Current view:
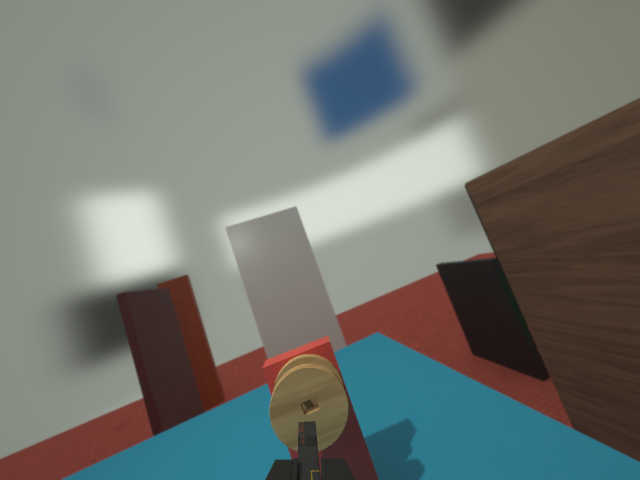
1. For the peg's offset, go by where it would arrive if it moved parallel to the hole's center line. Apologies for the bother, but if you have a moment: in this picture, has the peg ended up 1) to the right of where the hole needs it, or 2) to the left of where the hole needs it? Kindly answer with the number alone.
2
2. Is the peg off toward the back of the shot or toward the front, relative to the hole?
Toward the back
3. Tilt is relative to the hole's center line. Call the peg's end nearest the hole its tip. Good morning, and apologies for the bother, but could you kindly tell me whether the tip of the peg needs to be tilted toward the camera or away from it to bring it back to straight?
Away
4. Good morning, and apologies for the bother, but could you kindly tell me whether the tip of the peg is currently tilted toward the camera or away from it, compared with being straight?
Toward
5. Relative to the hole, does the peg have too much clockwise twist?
Yes.
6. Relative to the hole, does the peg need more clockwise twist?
No.
